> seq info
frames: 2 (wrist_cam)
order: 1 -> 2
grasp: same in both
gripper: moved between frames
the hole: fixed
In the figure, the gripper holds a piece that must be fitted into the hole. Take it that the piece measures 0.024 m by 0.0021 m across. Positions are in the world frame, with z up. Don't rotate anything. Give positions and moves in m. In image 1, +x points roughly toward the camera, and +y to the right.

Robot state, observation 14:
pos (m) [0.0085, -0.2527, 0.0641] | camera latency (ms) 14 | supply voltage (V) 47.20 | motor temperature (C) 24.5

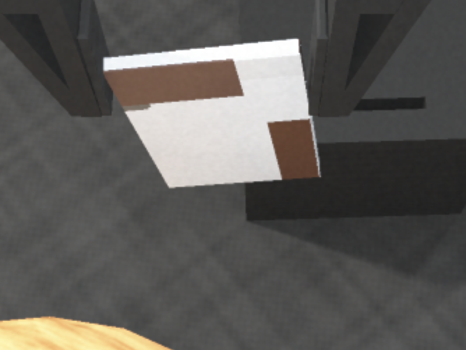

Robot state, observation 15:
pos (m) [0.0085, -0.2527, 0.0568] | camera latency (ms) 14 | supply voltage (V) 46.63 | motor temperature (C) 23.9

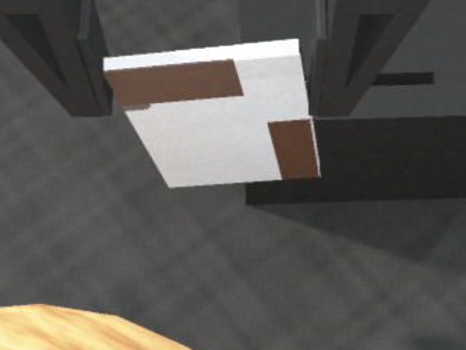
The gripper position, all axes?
[0.0085, -0.2527, 0.0568]
